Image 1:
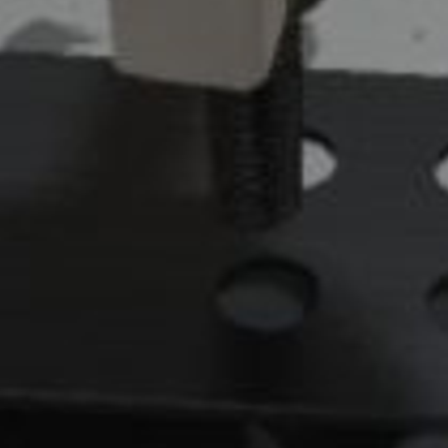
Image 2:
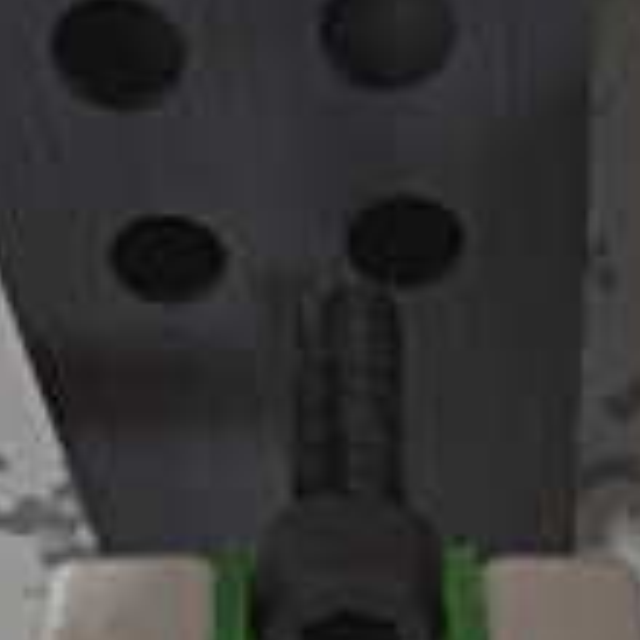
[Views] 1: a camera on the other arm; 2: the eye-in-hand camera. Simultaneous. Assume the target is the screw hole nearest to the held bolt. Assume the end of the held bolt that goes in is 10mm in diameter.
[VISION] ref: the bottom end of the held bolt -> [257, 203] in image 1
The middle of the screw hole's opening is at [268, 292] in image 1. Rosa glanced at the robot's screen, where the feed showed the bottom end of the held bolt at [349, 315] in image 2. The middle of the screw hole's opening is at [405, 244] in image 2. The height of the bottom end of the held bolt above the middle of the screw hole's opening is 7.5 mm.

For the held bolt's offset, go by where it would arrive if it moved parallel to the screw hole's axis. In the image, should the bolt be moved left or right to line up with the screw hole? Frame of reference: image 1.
Right
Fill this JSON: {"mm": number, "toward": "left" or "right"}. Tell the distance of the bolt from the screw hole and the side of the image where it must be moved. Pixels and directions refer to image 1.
{"mm": 0.9, "toward": "right"}
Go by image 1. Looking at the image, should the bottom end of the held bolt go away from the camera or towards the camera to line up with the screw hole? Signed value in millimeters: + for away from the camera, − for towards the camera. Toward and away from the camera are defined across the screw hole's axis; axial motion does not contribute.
-5.6
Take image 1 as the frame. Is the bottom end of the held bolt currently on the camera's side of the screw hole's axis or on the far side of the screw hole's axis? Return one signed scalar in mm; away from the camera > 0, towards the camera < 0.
5.6
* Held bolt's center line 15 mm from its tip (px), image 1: [254, 89]
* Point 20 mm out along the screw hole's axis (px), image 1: [264, 144]
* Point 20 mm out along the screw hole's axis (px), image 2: [410, 397]
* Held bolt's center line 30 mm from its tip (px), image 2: [349, 572]
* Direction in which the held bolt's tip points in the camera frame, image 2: [0.00, -0.80, 0.60]
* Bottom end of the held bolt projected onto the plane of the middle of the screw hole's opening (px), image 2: [349, 261]
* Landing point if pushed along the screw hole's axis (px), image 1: [259, 256]
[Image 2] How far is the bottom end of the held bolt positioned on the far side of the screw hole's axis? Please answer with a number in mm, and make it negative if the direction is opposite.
1.9
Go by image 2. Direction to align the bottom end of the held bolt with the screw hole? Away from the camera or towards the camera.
Towards
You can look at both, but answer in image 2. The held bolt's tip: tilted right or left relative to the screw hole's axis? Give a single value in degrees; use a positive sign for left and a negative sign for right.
0
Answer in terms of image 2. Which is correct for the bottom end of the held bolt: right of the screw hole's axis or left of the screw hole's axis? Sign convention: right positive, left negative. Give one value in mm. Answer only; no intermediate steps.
-5.4
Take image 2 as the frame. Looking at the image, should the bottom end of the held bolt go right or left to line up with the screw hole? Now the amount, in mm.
Right, 5.4 mm
